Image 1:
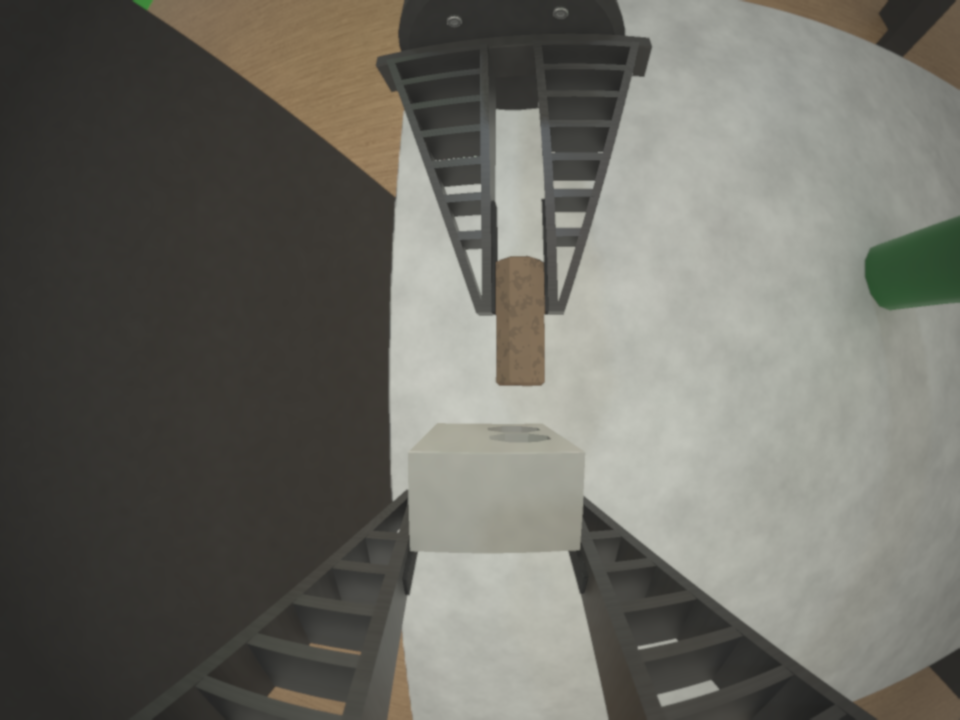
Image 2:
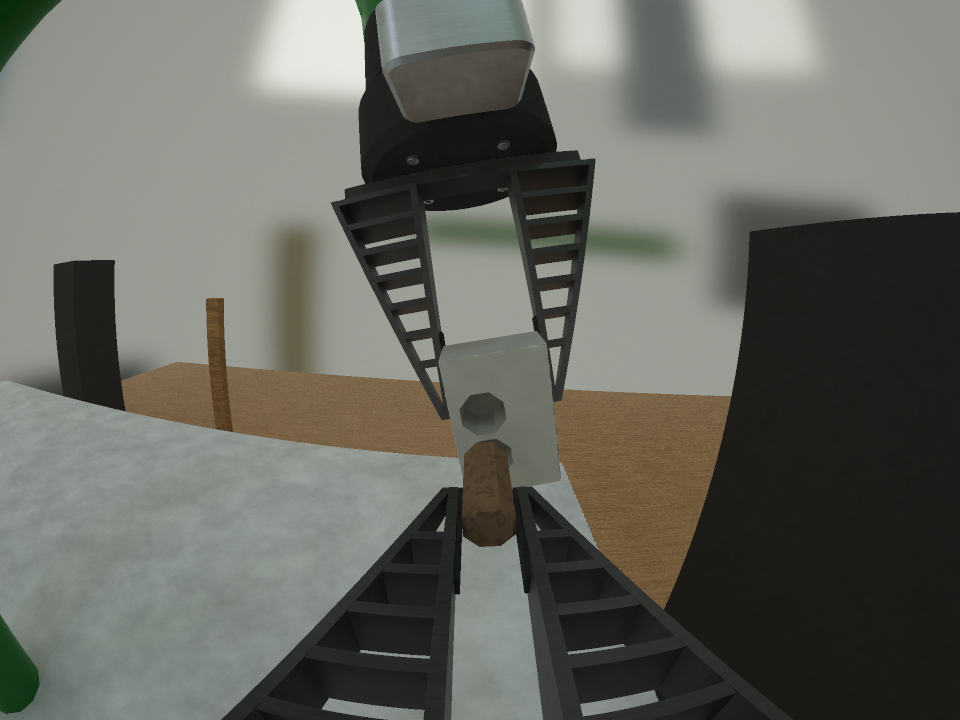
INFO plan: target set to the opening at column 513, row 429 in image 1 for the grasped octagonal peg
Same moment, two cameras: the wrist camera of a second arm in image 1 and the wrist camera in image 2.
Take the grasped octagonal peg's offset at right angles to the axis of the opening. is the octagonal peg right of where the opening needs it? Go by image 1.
yes

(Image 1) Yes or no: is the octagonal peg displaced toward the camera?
Yes

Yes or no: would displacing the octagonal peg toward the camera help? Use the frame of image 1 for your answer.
No

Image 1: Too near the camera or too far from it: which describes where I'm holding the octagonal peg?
Too near the camera.
